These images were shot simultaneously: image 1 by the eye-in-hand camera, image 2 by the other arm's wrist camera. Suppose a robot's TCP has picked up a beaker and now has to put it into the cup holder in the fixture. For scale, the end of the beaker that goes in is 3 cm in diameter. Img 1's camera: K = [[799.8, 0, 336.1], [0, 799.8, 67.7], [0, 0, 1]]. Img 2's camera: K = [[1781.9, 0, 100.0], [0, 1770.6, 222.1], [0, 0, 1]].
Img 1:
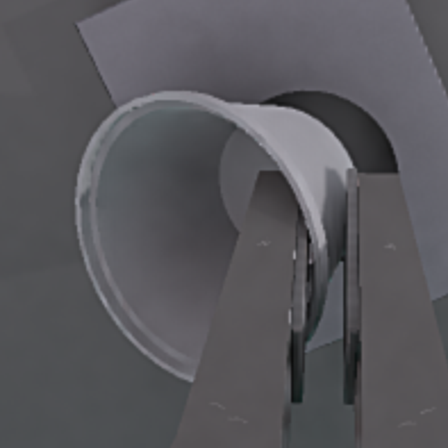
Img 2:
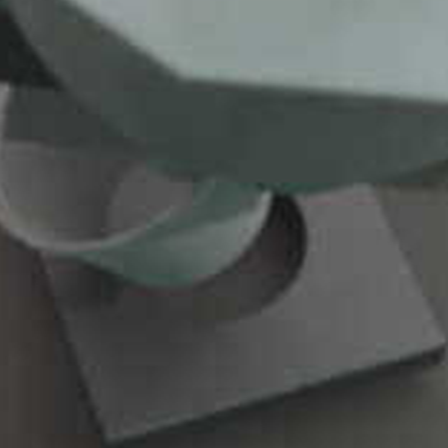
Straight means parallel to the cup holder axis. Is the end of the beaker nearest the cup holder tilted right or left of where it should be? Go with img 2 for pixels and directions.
right

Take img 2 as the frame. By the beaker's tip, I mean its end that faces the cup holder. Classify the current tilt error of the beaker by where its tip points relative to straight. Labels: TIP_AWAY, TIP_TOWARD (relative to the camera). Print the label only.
TIP_AWAY

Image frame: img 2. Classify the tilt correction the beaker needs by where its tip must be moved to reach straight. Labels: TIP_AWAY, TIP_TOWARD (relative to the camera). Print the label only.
TIP_TOWARD

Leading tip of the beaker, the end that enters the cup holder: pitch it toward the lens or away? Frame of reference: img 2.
Toward the lens

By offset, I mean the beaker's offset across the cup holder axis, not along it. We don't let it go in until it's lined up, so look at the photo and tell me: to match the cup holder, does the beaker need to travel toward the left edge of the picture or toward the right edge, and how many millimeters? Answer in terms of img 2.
Toward the right edge, 3.6 mm
